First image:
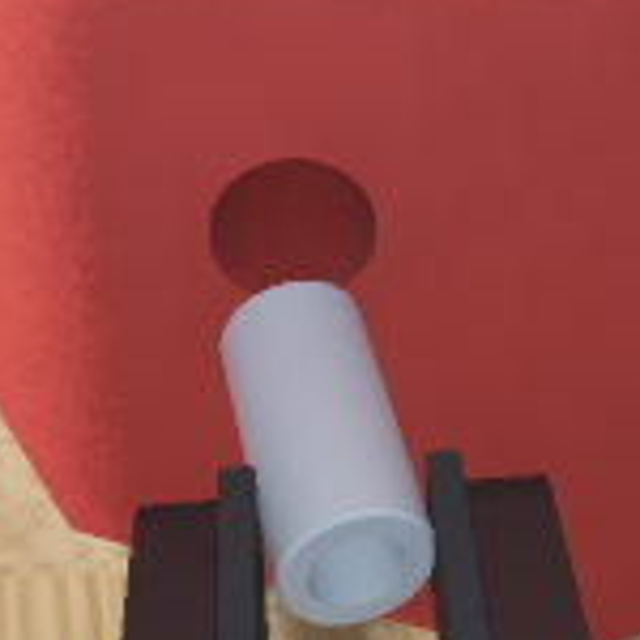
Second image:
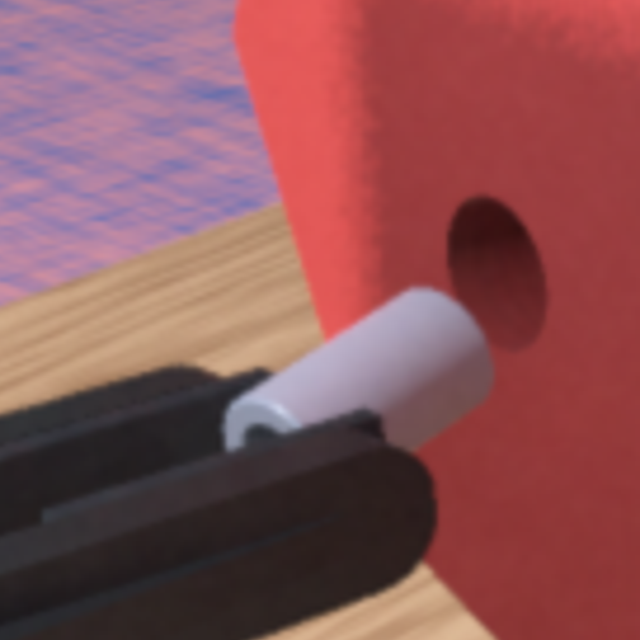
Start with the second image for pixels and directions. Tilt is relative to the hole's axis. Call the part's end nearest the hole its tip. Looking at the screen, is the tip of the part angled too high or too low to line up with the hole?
Too high
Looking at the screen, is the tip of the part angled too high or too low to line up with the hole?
Too high
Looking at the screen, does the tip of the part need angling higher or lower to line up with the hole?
Lower
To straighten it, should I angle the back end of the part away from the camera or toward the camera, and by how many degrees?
Away from the camera, 6 degrees
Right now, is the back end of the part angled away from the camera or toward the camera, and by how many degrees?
Toward the camera, 6 degrees
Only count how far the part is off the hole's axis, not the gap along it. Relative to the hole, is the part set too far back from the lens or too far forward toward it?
Too far back from the lens, 2.3 mm.
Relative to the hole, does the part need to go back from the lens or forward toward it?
Forward toward the lens, 2.3 mm.
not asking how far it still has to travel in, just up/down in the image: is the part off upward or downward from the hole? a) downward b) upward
a
